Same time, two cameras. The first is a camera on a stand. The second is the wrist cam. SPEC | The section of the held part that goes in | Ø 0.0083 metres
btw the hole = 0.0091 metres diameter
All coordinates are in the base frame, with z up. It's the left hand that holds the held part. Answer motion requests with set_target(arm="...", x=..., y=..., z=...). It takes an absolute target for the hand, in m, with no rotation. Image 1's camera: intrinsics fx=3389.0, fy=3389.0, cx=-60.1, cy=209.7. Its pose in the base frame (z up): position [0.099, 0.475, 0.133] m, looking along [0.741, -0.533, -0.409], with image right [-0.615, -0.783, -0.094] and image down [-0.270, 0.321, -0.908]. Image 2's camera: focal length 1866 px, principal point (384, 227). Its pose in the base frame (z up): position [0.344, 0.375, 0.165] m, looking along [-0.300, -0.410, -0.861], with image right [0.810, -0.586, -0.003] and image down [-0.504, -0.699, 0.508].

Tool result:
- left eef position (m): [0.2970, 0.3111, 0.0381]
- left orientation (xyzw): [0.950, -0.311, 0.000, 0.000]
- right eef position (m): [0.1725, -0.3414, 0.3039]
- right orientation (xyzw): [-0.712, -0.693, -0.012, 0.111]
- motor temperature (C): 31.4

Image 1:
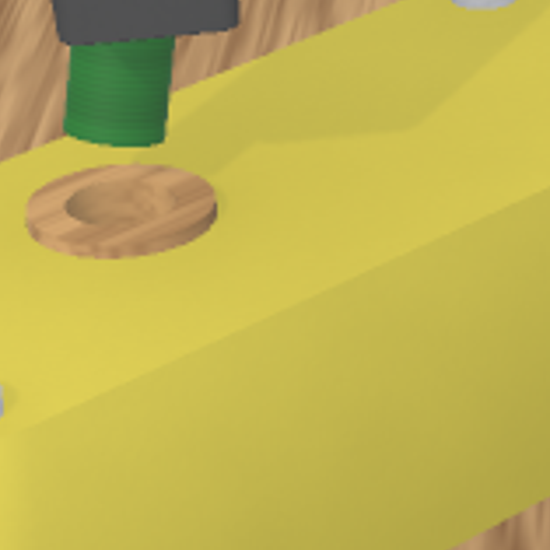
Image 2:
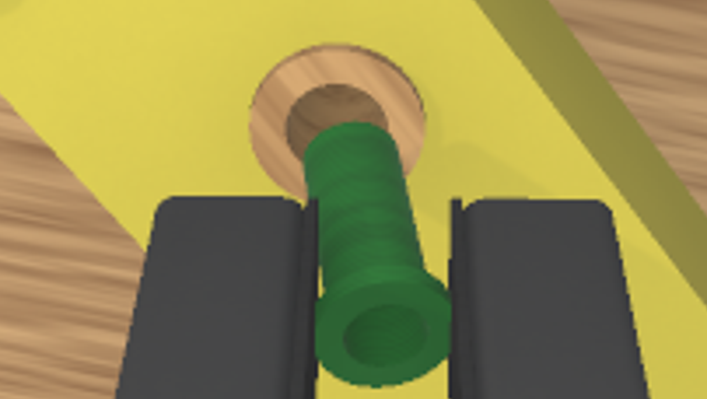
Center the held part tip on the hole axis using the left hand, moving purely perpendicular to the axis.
set_target(arm="left", x=0.2959, y=0.3119, z=0.0381)
